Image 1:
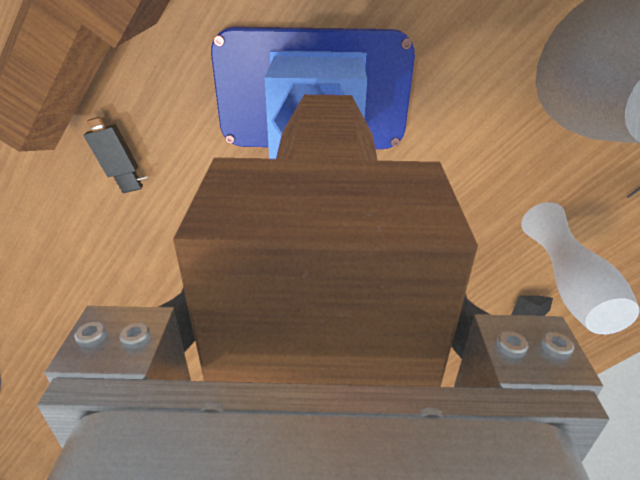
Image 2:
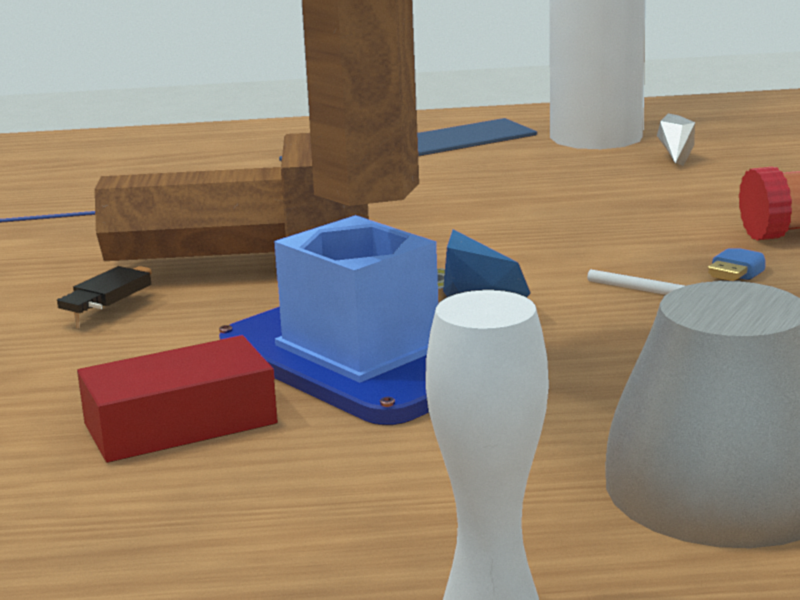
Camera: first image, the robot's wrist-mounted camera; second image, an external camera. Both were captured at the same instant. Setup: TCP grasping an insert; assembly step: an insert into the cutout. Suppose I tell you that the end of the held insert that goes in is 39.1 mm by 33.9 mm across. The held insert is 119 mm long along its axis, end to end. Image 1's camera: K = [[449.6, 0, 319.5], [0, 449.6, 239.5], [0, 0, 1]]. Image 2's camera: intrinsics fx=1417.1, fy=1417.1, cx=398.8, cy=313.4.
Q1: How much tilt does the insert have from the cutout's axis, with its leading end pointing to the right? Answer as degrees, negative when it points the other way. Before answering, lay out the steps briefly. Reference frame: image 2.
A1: Leading end at (367, 189)
50 mm back along its center line: (360, 52)
If it were straight, that would be at (360, 52)
The difference has a component of 0.1 px to the left
At about 2.85 px/mm, that's 0.1 / 2.85 = 0.0 mm
Its back end leans asin(0.0 / 50) = 0° that way
Answer: 0

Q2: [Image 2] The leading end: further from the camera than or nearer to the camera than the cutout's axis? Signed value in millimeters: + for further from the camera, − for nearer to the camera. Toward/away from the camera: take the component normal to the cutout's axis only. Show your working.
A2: Image 2: leading end at (367, 189), cutout at (354, 241)
Image 1: leading end at (327, 134), cutout at (315, 122)
Let g be the gap along the axis, d the offset away from image 2's camera, and s the offset to the right in image 2
s ≈ 5.5 mm
In image 2 it looks 18.7 mm out along the axis: 0.94 g + 0.33 d = 18.7
In image 1 it looks 5.4 mm across the axis (right is positive): -0.81 d + 0.59 s = 5.4
Solving: g = 20.8 mm, d = -2.7 mm
Answer: -2.7
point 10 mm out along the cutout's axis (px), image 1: (314, 130)
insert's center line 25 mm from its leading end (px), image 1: (326, 159)
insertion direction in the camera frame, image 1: [0.02, -0.58, 0.82]
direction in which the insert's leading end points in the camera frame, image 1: [0.02, -0.58, 0.82]
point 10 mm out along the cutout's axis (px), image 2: (353, 215)
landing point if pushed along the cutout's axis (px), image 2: (369, 243)
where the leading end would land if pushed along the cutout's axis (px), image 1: (327, 117)

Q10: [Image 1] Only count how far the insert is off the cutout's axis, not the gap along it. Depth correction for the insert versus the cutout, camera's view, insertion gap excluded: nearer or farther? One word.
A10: farther

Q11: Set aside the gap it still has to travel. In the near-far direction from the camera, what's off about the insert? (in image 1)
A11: It's too near the camera.
